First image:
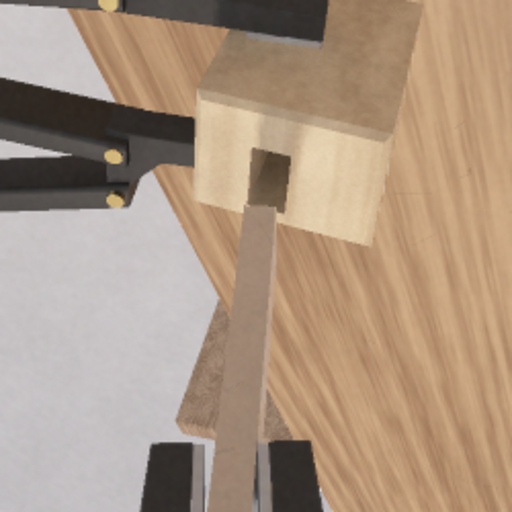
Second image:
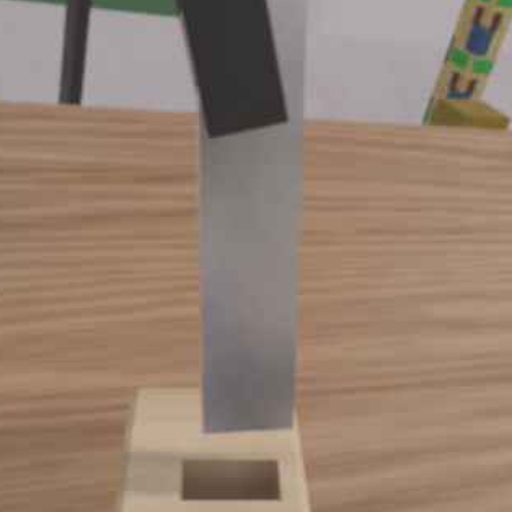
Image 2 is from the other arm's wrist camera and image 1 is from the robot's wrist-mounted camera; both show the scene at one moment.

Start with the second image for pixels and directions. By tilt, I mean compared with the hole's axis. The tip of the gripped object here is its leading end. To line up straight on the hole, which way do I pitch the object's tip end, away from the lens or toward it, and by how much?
Away from the lens, 12°
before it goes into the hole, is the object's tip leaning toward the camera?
yes
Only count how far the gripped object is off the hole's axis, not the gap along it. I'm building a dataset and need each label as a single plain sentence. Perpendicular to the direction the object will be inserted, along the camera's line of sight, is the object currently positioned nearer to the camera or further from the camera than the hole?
It is positioned further from the camera.
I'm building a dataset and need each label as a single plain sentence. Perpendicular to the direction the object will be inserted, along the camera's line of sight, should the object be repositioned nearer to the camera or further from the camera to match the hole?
It should be repositioned nearer to the camera.
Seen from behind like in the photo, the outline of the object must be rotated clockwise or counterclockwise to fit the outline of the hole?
clockwise
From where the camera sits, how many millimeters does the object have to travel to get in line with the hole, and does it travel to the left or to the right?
2.3 mm, to the left
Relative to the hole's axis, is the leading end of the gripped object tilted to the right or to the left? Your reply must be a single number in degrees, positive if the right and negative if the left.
1
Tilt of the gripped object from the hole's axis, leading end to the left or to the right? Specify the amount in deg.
1° right
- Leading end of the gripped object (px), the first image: [260, 231]
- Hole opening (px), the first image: [268, 181]
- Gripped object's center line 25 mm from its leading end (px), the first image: [250, 340]
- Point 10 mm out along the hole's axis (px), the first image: [255, 215]
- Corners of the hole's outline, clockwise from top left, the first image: [251, 146], [291, 156], [284, 214], [247, 204]
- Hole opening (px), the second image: [230, 479]
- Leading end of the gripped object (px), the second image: [245, 421]
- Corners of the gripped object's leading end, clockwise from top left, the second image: [200, 412], [286, 408], [293, 430], [202, 435]
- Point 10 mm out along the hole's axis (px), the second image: [231, 435]
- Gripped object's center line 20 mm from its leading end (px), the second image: [246, 306]
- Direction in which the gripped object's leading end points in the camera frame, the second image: [0.01, 0.96, 0.29]
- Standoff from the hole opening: 11.4 mm
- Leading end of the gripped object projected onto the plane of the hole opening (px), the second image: [244, 471]
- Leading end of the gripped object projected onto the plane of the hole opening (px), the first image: [275, 191]
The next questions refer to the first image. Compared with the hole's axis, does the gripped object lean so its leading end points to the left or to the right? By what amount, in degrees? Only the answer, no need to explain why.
11° left
